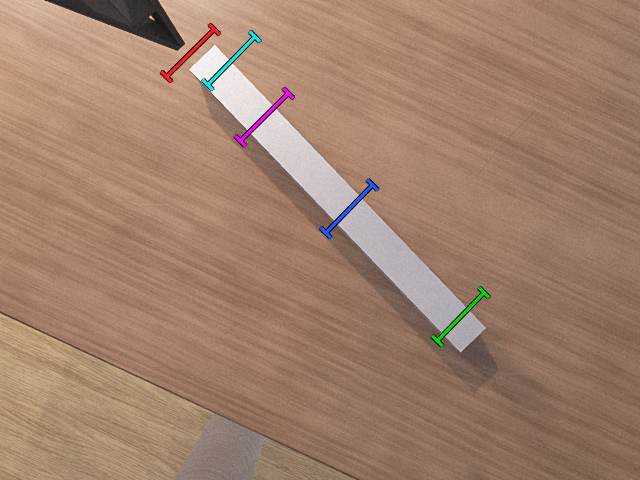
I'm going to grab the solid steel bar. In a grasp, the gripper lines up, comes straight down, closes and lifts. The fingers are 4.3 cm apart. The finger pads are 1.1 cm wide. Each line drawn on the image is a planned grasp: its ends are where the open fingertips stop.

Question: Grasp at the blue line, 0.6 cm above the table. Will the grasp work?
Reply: Yes.
